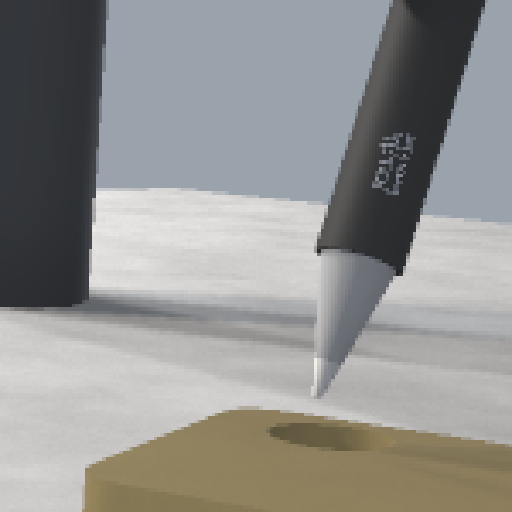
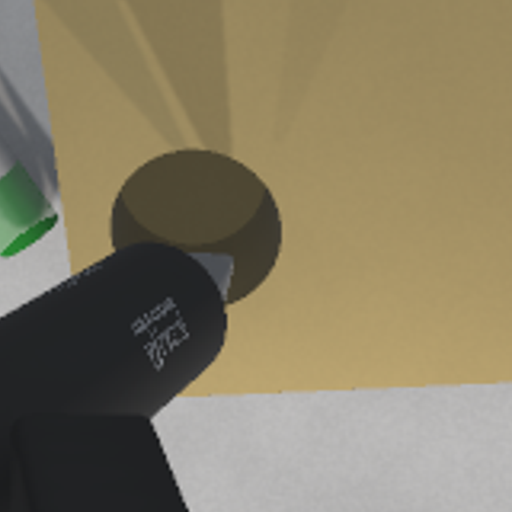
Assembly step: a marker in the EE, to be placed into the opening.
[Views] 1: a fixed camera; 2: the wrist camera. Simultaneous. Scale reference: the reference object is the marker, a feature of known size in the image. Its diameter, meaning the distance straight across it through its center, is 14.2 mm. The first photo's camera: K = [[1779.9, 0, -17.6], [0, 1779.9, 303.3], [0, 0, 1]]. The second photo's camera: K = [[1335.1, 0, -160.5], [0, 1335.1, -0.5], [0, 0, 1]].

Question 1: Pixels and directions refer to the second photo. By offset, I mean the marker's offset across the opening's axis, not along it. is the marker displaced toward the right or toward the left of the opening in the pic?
toward the right
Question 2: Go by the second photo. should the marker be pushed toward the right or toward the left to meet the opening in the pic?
toward the left
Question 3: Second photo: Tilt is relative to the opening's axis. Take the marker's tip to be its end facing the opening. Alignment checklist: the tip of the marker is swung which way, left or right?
right
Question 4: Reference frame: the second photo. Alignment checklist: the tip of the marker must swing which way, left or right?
left
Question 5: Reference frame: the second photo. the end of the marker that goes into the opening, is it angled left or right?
right
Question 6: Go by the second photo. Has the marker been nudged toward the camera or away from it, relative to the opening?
Away from it
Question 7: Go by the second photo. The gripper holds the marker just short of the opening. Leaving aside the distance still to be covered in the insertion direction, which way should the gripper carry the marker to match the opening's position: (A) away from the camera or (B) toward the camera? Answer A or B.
B
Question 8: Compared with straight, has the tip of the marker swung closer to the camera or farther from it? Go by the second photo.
farther
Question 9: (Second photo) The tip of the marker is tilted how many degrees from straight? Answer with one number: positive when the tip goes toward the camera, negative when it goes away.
-6°
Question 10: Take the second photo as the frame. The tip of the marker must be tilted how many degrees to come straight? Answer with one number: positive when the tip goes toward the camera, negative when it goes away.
+6°
